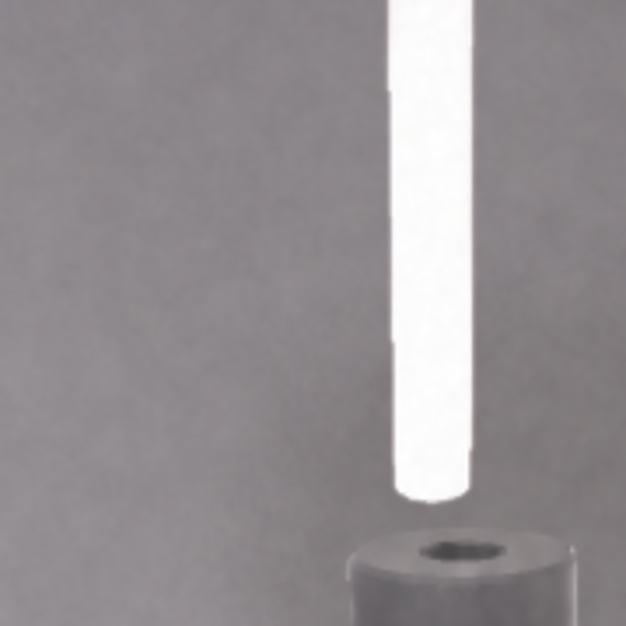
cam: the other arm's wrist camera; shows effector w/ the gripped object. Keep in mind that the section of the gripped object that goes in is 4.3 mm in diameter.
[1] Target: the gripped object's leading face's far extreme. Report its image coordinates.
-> (432, 475)
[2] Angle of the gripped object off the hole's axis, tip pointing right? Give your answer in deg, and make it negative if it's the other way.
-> 0
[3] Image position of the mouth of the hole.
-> (462, 551)
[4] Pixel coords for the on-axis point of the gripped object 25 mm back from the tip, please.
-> (430, 42)
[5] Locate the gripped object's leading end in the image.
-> (432, 489)
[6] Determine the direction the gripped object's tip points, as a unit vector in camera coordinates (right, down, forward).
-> [0.02, 0.86, 0.51]
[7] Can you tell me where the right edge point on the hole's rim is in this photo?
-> (504, 550)
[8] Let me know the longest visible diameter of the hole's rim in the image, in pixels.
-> 84 px
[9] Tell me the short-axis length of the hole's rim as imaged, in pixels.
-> 19 px
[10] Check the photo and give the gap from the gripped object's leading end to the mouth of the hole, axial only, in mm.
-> 3.4 mm
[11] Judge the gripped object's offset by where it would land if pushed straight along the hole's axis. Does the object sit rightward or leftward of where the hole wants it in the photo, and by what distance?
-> Leftward, 1.7 mm
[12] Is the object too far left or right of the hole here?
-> left
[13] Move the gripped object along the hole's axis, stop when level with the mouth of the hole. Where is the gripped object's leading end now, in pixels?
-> (433, 546)
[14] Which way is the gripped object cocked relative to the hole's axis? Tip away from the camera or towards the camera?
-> Away
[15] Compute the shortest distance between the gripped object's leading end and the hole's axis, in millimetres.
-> 2.1 mm
